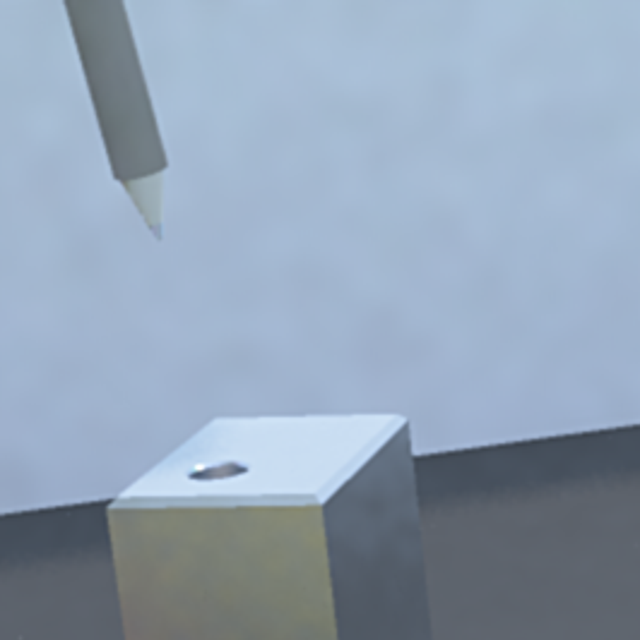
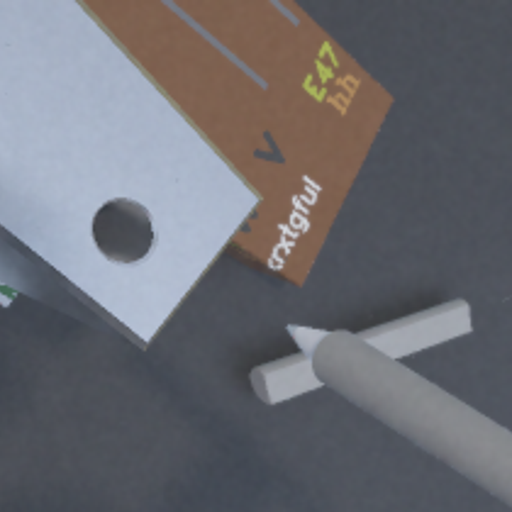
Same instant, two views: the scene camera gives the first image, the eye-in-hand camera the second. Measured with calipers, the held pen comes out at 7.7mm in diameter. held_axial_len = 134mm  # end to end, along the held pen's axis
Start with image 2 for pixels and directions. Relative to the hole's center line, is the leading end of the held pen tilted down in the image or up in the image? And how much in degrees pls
Up, 8°

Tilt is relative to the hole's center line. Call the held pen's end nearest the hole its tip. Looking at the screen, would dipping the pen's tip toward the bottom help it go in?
Yes

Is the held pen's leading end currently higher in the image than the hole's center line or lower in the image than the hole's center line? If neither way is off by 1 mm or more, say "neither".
Lower

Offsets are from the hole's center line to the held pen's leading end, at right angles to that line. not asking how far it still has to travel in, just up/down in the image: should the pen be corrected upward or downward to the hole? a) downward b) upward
b

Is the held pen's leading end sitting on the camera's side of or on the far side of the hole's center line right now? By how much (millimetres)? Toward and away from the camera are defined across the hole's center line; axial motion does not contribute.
Far side, 4 mm

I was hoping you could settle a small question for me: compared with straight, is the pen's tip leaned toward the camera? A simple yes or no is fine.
Yes

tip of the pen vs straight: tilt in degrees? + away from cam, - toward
-5°

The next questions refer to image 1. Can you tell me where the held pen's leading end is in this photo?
[160, 239]

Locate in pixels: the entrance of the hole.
[217, 470]

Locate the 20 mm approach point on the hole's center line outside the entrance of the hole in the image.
[200, 334]

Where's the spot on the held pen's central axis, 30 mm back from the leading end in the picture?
[101, 28]

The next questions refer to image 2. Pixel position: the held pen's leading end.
[289, 327]

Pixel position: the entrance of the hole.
[125, 232]

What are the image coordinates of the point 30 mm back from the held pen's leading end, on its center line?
[440, 424]

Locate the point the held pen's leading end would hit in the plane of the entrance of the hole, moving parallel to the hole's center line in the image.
[147, 268]

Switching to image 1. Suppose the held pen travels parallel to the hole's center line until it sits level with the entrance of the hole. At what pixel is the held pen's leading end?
[192, 481]
